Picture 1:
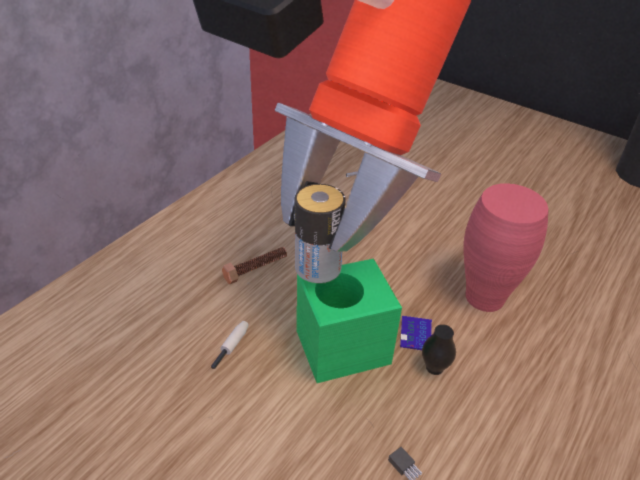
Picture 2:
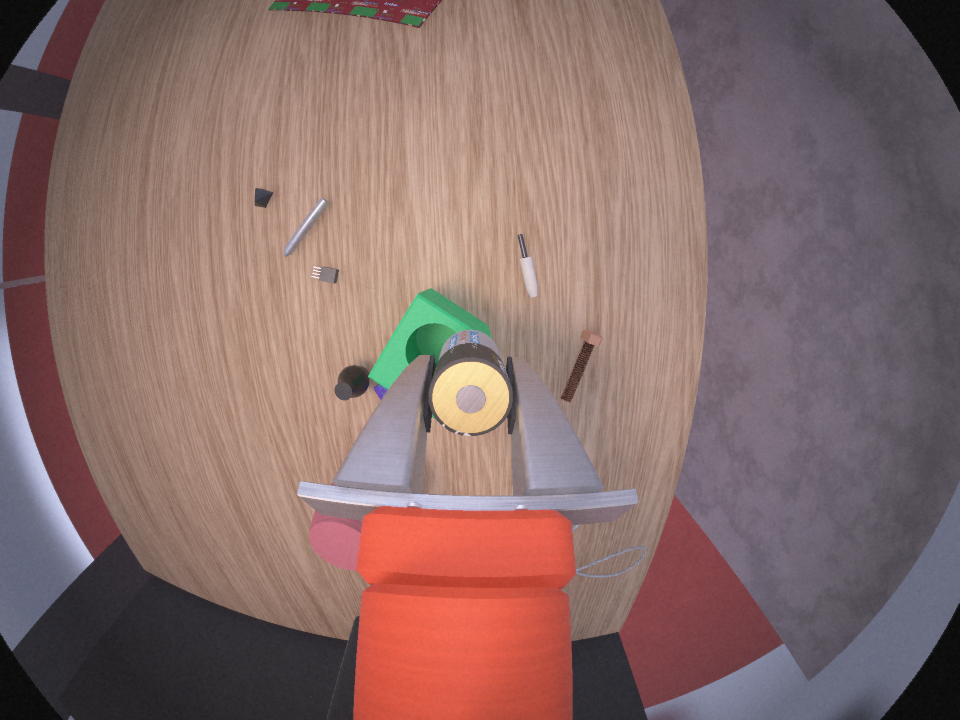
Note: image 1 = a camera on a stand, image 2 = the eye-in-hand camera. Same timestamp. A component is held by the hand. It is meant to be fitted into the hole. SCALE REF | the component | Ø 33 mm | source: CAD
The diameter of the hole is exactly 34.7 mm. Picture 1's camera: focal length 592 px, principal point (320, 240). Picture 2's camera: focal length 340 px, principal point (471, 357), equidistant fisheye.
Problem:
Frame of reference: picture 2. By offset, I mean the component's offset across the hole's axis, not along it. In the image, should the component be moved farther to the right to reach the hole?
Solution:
No

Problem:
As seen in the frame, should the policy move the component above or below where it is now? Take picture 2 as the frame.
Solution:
Above
